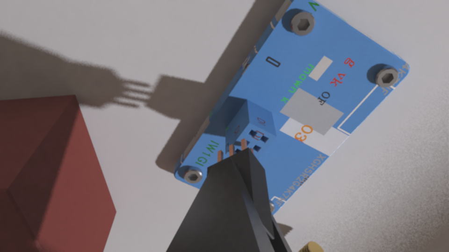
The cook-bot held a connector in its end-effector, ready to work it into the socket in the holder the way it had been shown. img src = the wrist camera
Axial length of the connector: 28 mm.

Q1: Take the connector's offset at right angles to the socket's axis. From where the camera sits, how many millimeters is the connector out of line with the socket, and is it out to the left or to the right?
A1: 4.0 mm, to the left
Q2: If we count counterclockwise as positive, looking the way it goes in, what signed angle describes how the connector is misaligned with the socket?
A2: -27°
